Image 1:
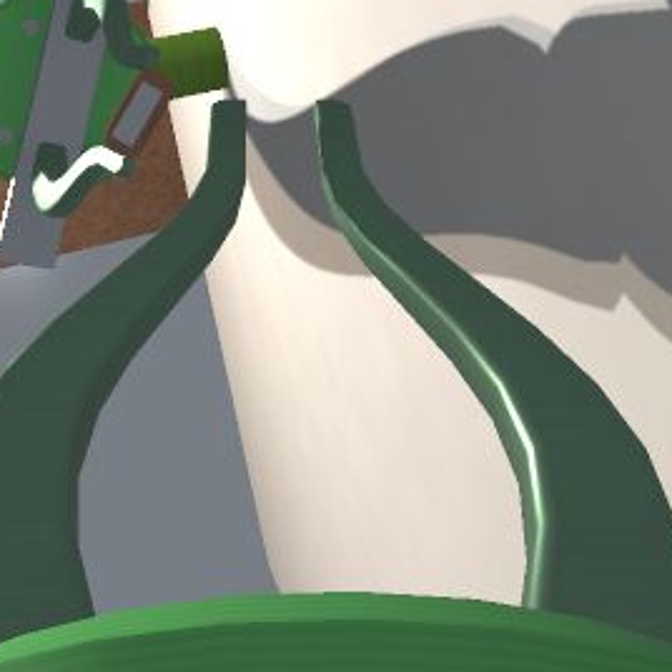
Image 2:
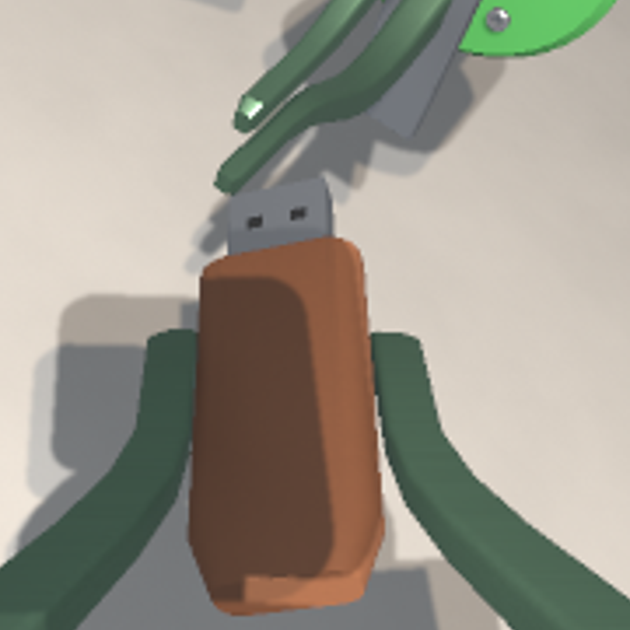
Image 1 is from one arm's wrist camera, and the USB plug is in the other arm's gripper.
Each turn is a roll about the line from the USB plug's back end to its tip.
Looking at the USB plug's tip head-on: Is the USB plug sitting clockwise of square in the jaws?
yes
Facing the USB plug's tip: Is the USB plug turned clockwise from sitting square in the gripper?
yes
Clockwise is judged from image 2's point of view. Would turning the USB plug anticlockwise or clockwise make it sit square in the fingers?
clockwise
